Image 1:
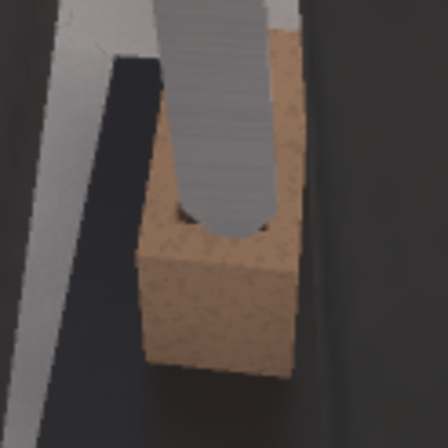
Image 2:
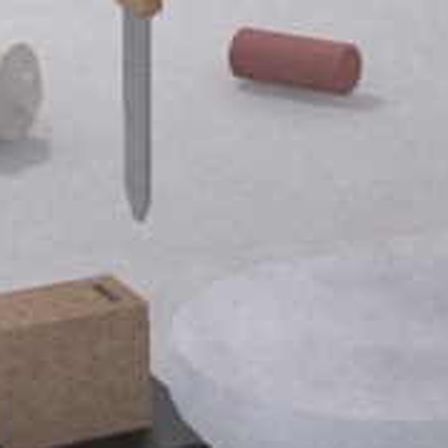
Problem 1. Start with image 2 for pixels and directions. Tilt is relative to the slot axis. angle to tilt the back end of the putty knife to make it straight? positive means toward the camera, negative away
-3°
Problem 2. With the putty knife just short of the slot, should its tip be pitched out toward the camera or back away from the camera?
Out toward the camera
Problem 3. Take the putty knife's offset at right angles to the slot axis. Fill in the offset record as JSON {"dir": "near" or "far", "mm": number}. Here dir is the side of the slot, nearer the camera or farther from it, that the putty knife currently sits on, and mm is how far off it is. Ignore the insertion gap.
{"dir": "far", "mm": 8}
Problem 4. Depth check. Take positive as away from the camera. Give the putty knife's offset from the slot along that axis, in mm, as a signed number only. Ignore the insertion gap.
+8
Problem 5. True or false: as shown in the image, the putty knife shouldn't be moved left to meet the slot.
False
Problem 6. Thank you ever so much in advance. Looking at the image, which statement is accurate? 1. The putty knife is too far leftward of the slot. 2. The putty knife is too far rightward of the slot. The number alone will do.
2
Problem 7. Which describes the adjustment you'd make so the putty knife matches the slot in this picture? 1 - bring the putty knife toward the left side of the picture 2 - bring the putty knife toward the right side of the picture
1
